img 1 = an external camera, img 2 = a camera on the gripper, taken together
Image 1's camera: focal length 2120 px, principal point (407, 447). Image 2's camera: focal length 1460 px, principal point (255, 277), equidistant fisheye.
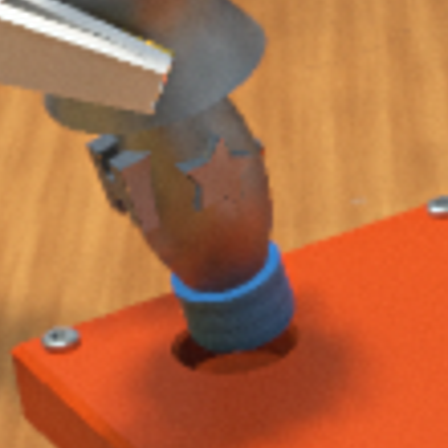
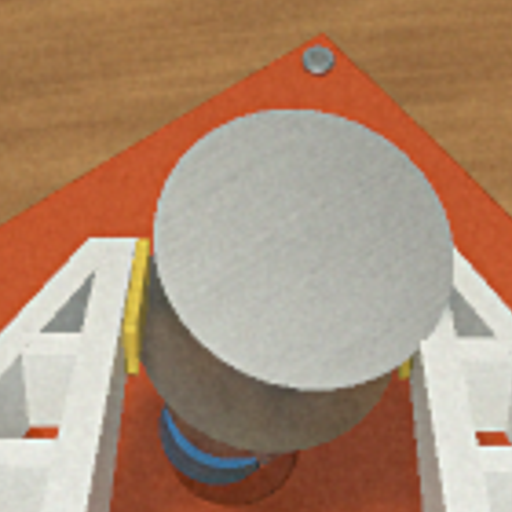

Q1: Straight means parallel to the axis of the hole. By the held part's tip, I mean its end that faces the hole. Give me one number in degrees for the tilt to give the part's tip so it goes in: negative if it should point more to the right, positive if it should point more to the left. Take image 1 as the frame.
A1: +10°

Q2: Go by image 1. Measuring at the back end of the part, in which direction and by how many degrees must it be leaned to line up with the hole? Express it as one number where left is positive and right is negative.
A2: -10°

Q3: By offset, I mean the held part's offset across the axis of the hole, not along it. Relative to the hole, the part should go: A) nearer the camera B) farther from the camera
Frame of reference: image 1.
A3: A

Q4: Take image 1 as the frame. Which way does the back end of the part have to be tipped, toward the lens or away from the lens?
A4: Away from the lens

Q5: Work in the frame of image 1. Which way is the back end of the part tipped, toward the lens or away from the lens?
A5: Toward the lens

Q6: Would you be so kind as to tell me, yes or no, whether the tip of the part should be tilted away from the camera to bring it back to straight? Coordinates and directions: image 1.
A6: No

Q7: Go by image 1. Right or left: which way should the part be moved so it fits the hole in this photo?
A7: left

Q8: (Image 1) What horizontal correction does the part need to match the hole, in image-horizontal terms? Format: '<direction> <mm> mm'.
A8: left 2 mm
